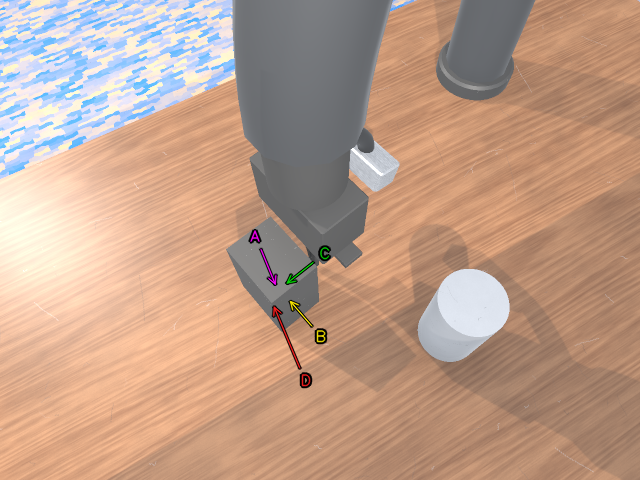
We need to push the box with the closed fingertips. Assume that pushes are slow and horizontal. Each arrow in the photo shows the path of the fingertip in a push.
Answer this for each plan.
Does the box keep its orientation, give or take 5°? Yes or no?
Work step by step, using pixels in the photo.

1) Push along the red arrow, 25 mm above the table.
Center of mass: (276, 277)
Path: (299, 368) to (274, 307)
Looking along the push, its line passes 12 mm left of the center of mass.
Pushing on the left turns it clockwise.
Answer: No
